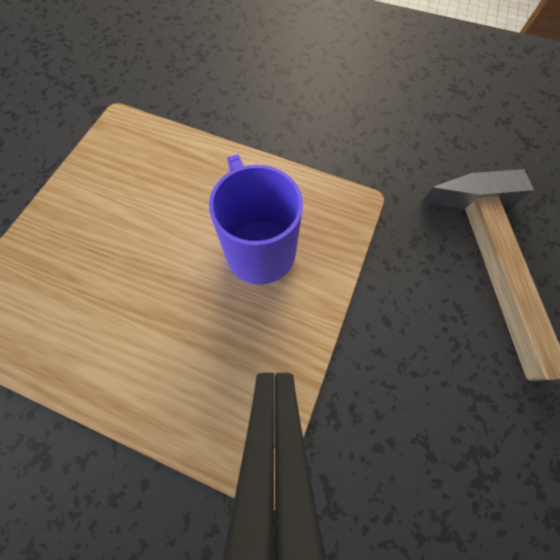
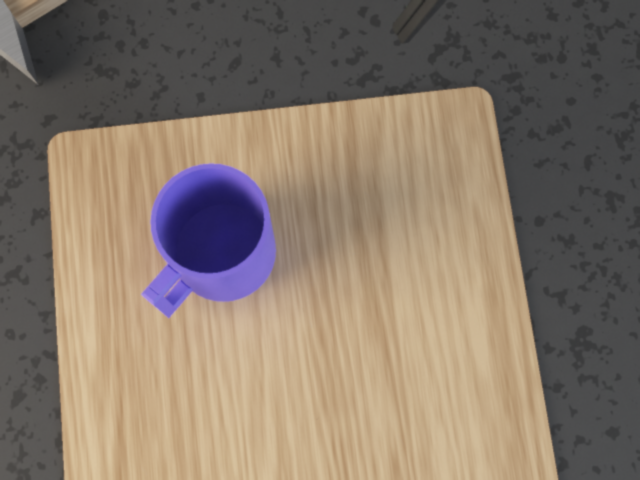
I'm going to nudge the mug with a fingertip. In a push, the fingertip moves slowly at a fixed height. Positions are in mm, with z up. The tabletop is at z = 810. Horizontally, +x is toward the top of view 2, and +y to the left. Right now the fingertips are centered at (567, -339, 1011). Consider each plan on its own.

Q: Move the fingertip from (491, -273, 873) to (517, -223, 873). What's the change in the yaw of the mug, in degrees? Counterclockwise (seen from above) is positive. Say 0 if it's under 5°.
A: 28

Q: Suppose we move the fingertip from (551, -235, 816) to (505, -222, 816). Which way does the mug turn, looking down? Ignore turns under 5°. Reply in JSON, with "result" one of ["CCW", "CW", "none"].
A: {"result": "none"}

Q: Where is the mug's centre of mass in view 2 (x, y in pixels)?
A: (213, 244)

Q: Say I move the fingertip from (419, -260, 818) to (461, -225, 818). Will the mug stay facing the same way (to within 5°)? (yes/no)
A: yes

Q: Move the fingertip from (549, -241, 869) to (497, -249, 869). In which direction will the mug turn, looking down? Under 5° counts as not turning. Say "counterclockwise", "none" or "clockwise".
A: clockwise

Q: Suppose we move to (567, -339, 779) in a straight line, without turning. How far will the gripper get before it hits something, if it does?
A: About 201 mm

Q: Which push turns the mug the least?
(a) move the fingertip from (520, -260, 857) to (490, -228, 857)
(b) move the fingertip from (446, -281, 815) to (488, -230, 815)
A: (a)

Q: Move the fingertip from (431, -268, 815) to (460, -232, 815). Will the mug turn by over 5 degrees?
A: No.

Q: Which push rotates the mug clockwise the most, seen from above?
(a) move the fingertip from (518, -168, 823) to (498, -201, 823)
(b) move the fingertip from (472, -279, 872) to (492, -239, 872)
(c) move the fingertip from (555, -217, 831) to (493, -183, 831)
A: (a)
